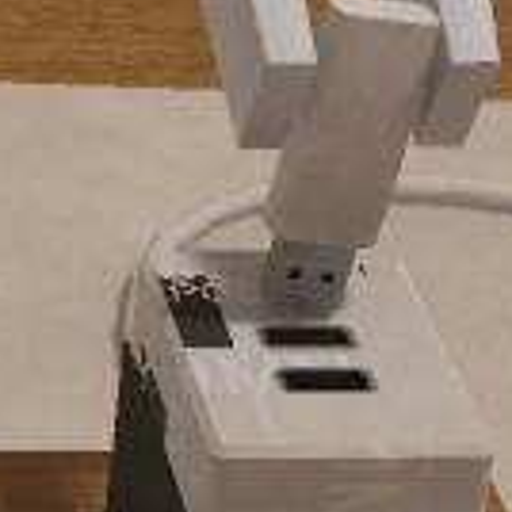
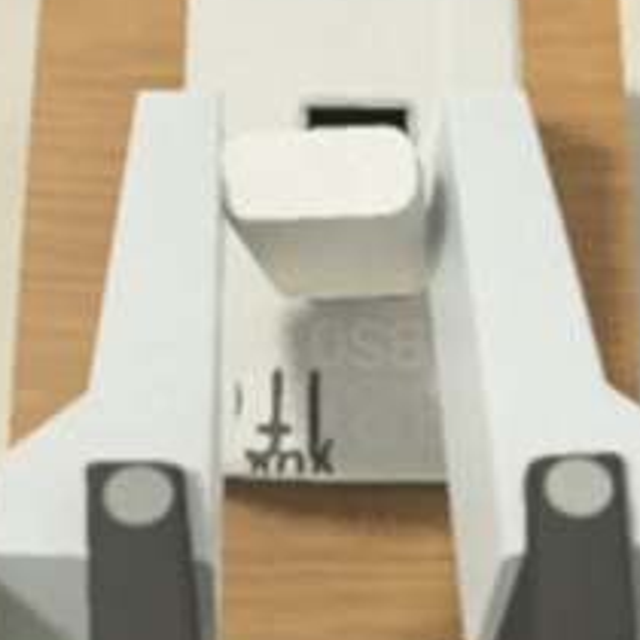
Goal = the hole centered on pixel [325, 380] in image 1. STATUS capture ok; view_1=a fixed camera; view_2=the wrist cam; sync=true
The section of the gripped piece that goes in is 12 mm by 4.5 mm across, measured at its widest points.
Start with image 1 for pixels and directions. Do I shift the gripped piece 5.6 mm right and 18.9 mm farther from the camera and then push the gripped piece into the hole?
No. That move goes the wrong way. Tilt the gripped piece's top 8 degrees left, pivoting on its leading end. Shift the gripped piece 5.6 mm right and 18.9 mm closer to the camera. Then push it straight in.
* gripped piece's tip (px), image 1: (297, 300)
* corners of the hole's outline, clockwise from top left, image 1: (280, 371), (363, 371), (371, 389), (287, 389)
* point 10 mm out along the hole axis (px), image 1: (333, 321)
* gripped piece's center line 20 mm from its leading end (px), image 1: (332, 186)
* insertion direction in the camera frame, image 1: [-0.04, 0.88, 0.47]
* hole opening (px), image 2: (357, 125)
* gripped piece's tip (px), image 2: (358, 282)
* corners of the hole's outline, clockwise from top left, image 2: (305, 104), (408, 106), (409, 147), (305, 145)
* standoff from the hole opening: 2.4 mm
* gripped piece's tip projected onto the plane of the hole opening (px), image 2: (357, 286)
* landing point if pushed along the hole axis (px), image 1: (296, 314)
